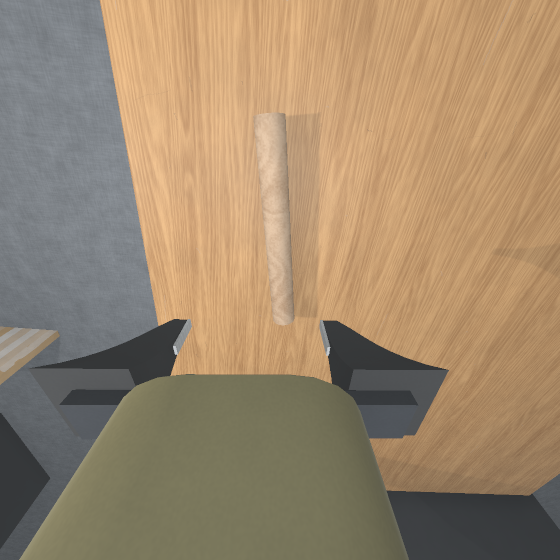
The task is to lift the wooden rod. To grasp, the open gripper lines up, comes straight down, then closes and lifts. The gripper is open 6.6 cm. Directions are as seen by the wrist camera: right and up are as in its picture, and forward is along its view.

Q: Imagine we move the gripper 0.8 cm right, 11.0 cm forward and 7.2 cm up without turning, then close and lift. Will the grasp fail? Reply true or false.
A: true
